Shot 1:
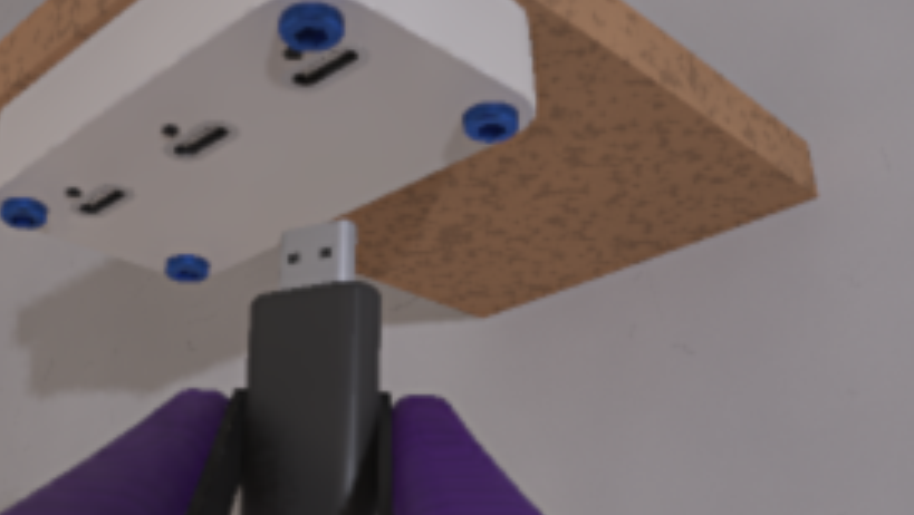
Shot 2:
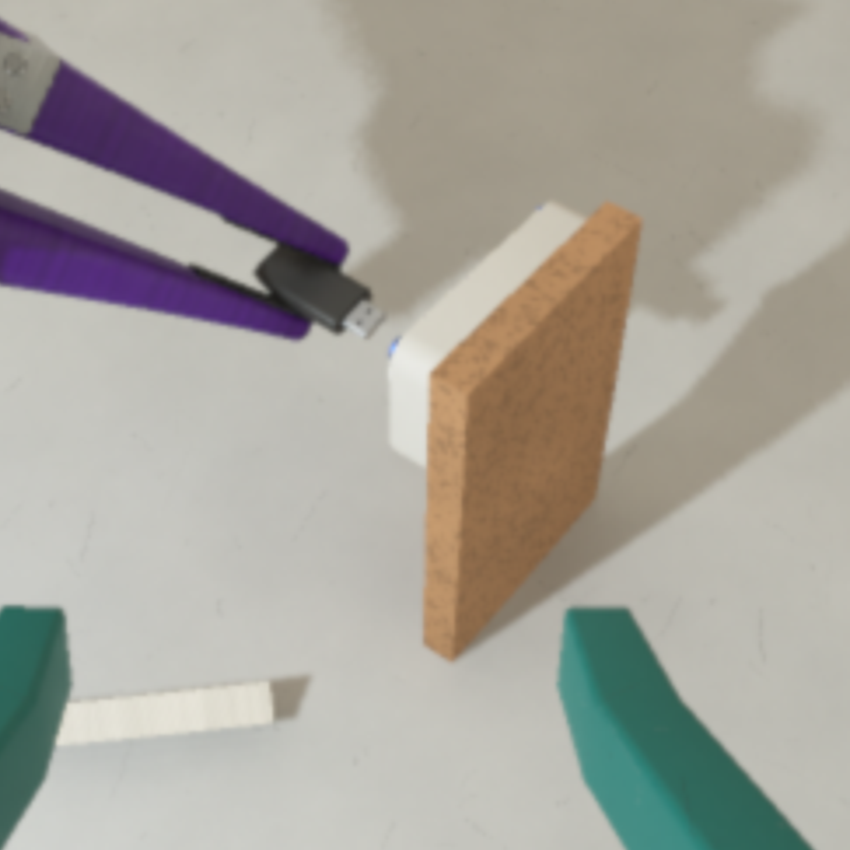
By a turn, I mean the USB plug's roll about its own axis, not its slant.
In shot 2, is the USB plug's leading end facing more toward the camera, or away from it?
Toward
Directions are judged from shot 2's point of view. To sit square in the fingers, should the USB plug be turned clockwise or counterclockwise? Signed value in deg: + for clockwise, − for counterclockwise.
-29
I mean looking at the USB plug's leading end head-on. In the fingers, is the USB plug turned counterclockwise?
No
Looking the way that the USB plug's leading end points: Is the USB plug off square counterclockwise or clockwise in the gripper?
Counterclockwise
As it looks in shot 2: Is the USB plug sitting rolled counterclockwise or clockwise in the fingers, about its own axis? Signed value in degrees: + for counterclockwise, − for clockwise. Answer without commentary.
-29
